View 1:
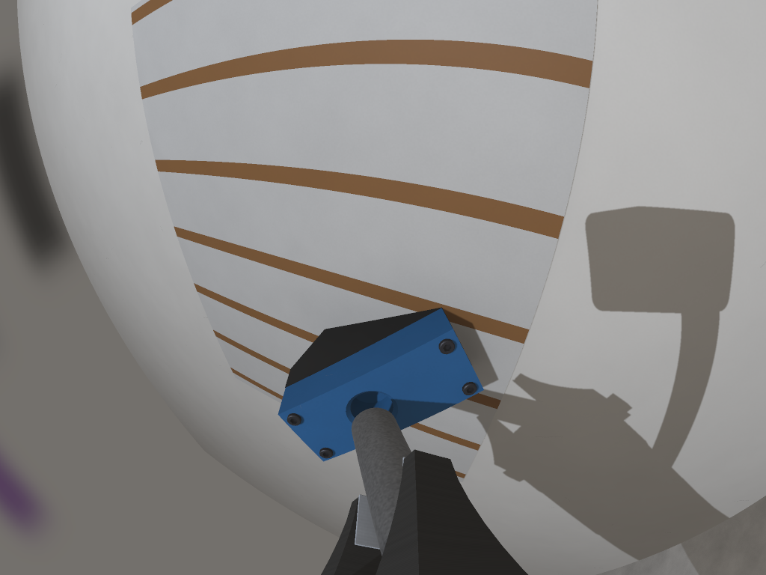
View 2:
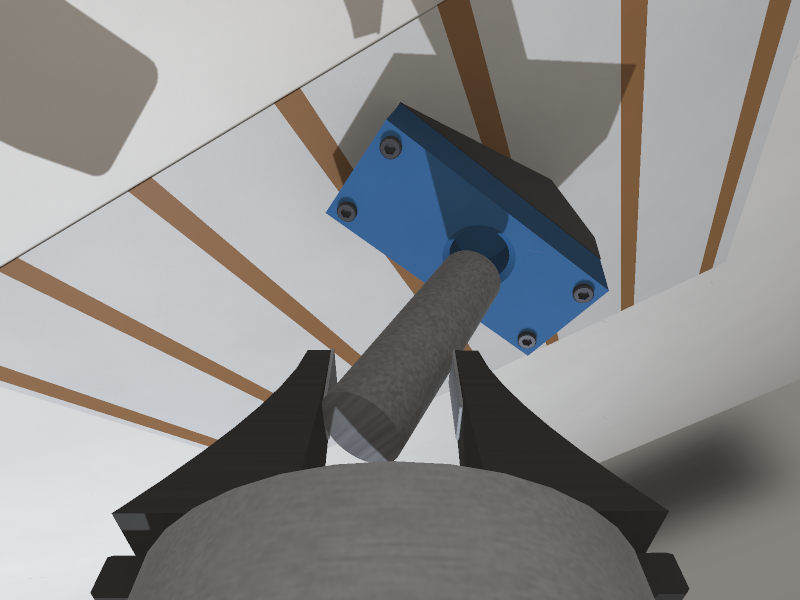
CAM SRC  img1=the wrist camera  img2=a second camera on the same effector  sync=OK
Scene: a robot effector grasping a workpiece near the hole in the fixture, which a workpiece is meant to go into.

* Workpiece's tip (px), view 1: [374, 427]
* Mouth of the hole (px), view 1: [372, 411]
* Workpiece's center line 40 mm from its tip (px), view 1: [395, 487]
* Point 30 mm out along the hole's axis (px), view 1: [375, 461]
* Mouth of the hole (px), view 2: [478, 258]
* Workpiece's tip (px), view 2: [469, 279]
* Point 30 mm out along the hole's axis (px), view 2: [471, 311]
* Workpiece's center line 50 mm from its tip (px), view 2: [394, 380]
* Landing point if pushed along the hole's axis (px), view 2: [473, 258]
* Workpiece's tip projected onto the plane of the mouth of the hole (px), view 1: [372, 408]
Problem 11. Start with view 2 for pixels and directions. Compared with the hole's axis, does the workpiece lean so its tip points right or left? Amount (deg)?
Right, 15 deg
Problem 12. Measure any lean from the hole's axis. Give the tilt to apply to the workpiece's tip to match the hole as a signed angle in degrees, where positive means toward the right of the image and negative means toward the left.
-15°
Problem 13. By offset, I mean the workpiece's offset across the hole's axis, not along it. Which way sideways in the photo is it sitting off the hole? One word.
left
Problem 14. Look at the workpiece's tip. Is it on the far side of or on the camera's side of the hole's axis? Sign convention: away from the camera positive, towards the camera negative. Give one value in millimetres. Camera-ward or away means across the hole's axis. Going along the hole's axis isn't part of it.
0
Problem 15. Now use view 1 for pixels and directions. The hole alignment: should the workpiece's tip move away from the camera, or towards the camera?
Away
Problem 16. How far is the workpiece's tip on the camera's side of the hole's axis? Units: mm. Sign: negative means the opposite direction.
2
